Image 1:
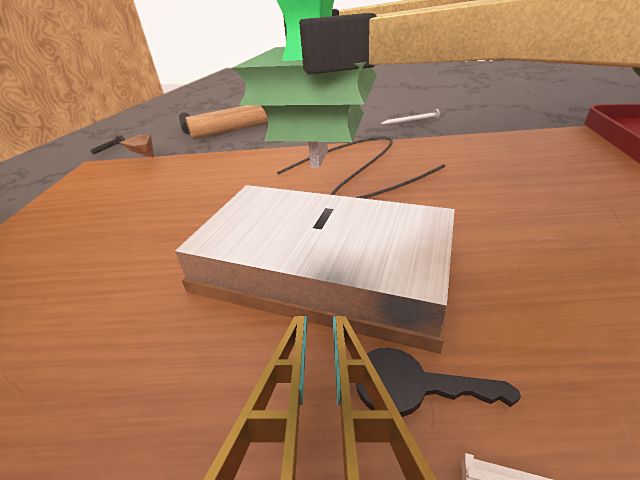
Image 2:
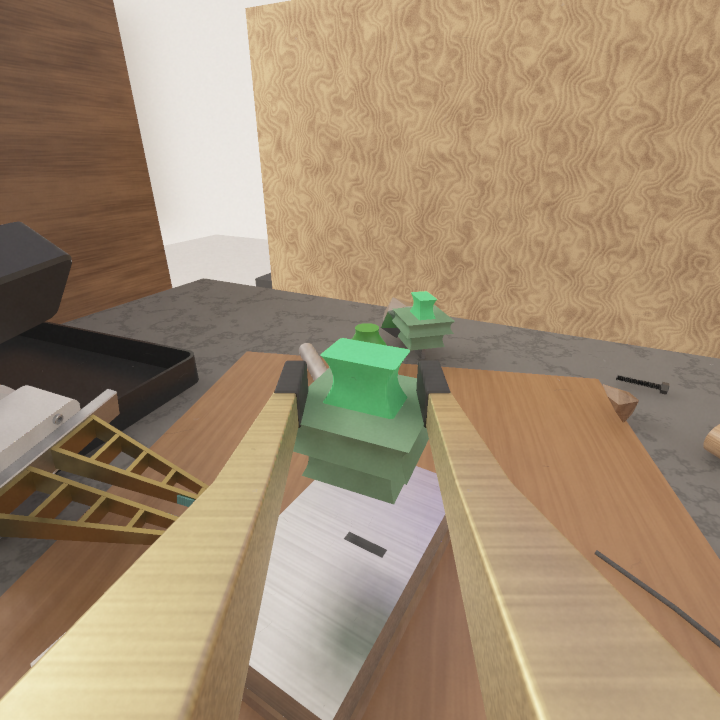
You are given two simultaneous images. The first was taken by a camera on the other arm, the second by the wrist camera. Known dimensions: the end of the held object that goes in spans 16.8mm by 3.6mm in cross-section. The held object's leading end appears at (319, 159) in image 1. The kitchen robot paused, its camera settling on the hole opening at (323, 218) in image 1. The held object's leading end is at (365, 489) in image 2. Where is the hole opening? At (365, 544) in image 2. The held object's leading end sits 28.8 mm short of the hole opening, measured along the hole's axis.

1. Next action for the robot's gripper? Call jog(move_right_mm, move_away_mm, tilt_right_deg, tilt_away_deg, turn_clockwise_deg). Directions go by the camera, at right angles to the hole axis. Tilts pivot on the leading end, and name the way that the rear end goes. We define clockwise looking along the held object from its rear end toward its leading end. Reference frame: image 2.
jog(0.1, 0.2, 0, 0, 7)
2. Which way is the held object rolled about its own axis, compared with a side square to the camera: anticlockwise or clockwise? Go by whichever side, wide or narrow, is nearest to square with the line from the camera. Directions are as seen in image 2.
clockwise
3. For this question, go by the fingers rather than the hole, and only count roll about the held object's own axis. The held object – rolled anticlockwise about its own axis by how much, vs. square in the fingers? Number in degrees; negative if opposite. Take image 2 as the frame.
-23
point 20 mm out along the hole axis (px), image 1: (320, 178)
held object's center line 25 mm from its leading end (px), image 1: (315, 94)
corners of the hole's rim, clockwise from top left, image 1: (325, 207), (334, 209), (321, 229), (312, 228)
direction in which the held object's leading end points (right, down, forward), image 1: [0.07, 0.80, 0.60]
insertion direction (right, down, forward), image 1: [0.07, 0.80, 0.60]
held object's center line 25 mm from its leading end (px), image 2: (365, 433)
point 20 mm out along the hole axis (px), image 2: (365, 506)
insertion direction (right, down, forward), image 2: [0.00, 0.89, 0.45]
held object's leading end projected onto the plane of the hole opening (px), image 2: (364, 544)
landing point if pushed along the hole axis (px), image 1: (323, 218)
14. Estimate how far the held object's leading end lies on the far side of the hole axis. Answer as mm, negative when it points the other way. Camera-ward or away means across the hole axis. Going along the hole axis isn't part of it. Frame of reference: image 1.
0.0
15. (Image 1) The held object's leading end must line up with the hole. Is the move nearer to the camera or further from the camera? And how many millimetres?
0.0 mm
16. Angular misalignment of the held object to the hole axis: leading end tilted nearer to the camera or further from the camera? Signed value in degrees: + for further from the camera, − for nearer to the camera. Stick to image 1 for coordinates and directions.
0
